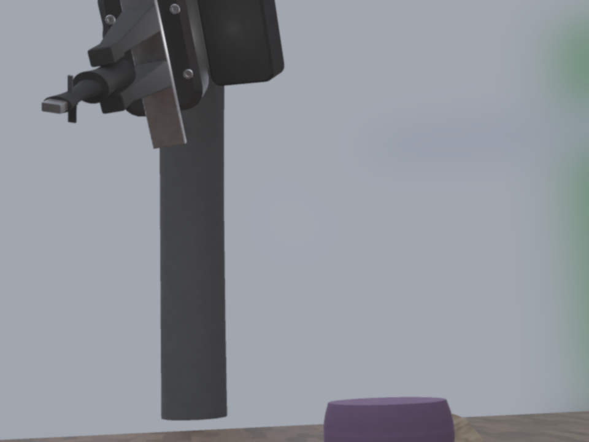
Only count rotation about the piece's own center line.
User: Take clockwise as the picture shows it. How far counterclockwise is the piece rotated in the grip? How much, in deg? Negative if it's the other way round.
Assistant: -15.6
